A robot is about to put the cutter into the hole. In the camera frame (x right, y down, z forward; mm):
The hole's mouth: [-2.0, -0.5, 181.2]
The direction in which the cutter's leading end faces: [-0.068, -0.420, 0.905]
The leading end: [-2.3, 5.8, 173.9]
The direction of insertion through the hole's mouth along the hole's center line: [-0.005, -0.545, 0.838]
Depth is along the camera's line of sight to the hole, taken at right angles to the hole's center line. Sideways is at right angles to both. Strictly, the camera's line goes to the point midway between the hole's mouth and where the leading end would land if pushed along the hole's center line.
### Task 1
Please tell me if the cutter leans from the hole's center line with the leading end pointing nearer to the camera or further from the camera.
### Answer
Further
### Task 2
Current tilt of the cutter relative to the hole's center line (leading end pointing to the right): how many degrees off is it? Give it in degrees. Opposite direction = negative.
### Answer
-3.5
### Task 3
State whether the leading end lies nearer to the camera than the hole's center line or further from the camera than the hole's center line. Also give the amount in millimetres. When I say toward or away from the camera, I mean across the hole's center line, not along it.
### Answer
Further, 1 mm
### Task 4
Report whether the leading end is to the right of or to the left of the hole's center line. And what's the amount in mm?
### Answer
0 mm
